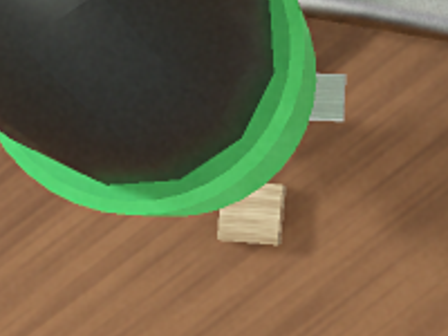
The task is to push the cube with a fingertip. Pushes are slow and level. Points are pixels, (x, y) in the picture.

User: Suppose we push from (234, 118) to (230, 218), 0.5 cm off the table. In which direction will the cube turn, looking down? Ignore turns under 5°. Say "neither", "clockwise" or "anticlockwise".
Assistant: anticlockwise

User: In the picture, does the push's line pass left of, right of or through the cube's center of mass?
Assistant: Left of it

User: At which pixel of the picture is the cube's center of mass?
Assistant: (252, 212)

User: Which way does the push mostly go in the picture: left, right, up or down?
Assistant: down
